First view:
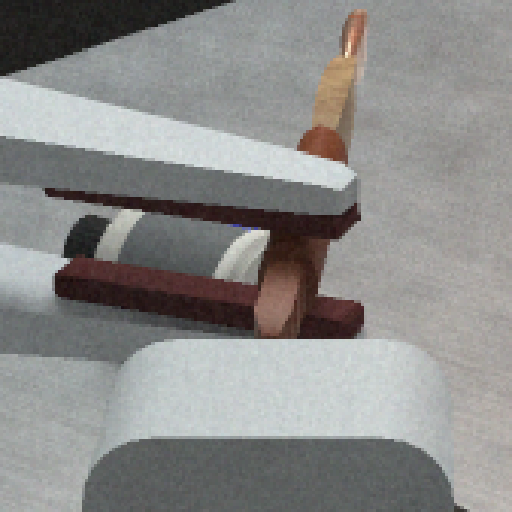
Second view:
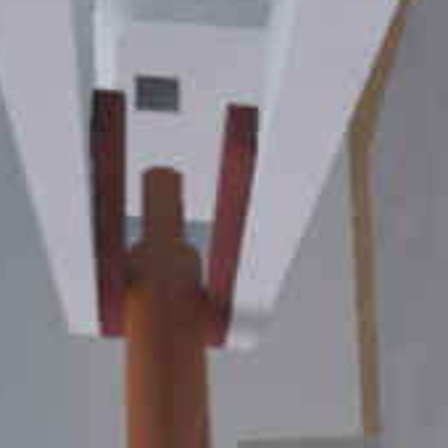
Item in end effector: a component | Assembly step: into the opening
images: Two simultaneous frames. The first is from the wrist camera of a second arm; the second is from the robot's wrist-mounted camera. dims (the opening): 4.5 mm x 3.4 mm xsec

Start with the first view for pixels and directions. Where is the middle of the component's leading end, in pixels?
x=269, y=346

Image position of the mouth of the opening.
x=242, y=408

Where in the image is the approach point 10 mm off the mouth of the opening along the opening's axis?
x=253, y=344

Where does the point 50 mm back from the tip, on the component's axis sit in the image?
x=330, y=129

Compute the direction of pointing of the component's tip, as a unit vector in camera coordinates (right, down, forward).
[-0.05, 0.27, -0.96]

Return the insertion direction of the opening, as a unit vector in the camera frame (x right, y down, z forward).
[0.00, 0.31, -0.95]

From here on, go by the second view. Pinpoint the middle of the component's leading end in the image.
x=161, y=172

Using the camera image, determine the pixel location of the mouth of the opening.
x=158, y=94

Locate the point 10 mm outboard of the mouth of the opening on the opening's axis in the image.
x=156, y=155

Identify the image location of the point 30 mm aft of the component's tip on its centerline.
x=168, y=407

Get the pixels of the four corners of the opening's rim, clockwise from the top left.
x=135, y=75, x=181, y=79, x=180, y=113, x=135, y=110

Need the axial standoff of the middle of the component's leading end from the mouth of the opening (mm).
11 mm

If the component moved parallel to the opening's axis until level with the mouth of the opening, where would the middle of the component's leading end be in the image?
x=162, y=107

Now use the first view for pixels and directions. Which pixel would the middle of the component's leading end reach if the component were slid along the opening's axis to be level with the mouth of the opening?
x=259, y=415

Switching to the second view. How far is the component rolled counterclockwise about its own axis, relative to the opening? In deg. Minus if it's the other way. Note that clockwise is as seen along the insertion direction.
1

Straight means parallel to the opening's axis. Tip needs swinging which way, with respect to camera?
Away from the camera.

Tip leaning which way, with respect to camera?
Toward the camera.

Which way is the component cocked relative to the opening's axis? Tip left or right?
left

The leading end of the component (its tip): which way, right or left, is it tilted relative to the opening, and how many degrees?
Left, 2°

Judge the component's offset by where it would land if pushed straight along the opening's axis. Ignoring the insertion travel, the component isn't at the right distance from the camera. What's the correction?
Bring it closer to the camera.

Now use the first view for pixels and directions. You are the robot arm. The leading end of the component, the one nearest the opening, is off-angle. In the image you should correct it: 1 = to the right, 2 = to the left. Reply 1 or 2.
1

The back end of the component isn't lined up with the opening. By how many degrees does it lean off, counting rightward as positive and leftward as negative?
+3°

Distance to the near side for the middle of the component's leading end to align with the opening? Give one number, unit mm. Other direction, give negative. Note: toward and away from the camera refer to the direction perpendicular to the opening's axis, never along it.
0

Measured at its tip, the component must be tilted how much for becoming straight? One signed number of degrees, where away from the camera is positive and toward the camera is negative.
+2°

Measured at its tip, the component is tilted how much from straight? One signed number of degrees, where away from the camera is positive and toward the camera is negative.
-2°
